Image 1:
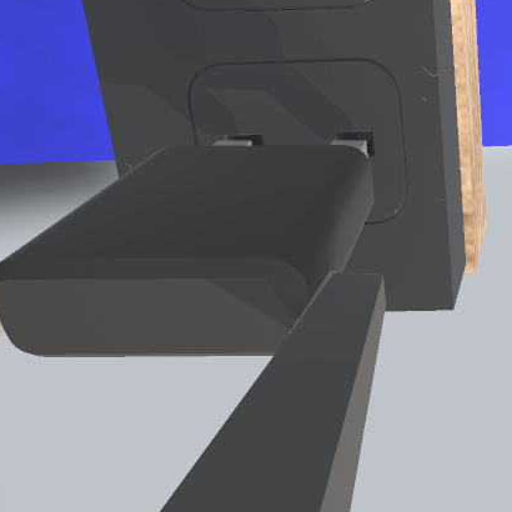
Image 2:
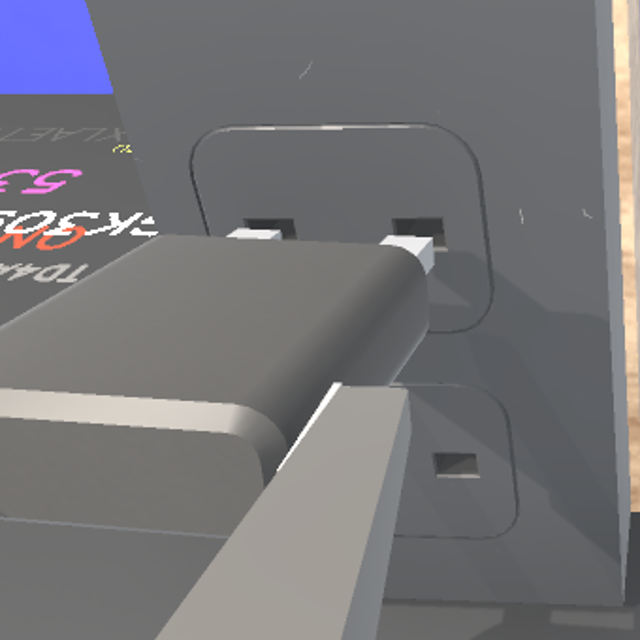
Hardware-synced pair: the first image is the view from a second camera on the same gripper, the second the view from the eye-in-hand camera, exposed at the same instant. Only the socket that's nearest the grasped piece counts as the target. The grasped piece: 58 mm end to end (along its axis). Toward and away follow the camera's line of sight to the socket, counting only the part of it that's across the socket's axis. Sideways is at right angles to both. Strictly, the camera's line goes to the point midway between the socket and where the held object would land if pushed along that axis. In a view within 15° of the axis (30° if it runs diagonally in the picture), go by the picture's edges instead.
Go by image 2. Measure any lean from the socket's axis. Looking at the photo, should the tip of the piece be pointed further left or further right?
It should be pointed further left.
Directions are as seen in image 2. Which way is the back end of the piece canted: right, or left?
It's canted left.
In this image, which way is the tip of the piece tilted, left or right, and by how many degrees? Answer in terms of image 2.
Right, 6 degrees
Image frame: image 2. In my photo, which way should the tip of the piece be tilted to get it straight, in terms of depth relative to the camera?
Toward the camera
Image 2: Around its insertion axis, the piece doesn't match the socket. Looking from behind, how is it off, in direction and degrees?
Clockwise by 2°
